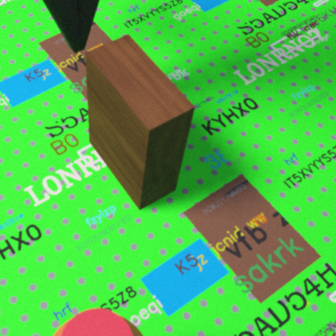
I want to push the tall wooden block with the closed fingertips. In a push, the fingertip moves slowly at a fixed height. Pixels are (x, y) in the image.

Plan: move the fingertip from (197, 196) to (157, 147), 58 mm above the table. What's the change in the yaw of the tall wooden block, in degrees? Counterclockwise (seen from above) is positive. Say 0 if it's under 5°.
0
